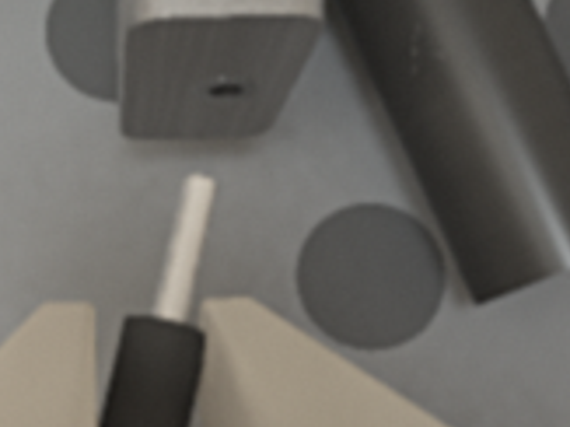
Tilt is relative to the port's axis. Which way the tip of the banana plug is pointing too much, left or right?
It points too much to the right.

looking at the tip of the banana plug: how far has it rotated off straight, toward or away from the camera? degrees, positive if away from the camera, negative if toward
+7°

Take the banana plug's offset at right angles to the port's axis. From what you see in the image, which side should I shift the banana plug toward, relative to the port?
The right

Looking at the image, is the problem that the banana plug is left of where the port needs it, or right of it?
It's left of it.

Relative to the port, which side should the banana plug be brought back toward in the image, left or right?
Right

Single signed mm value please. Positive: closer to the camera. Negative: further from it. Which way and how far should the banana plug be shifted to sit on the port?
-5.8

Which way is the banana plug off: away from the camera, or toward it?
toward

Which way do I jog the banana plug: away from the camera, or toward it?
away
